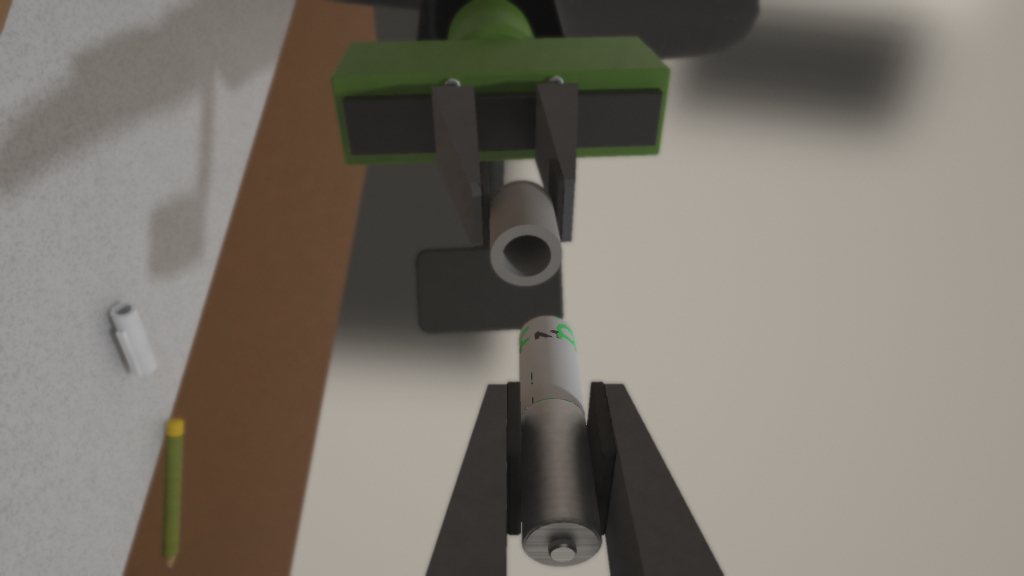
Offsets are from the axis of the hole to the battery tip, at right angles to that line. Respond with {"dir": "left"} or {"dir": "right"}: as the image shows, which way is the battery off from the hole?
{"dir": "right"}
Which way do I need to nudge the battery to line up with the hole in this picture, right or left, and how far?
Left, 1.9 mm
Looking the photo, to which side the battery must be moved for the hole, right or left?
Left
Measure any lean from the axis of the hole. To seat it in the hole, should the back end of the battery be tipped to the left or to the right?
right
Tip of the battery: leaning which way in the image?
Right
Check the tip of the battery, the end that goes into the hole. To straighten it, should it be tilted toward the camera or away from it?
Toward the camera
